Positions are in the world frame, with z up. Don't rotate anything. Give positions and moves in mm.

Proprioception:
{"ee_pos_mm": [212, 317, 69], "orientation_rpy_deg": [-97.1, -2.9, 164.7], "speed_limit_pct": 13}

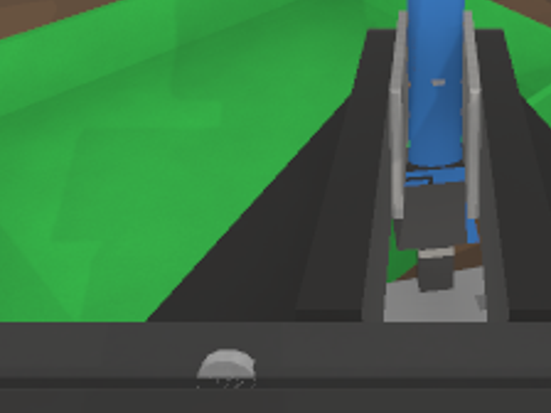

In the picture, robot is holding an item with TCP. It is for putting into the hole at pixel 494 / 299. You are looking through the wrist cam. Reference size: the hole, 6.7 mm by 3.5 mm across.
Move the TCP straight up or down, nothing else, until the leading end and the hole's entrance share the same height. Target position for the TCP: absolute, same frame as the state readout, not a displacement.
[212, 317, 69]
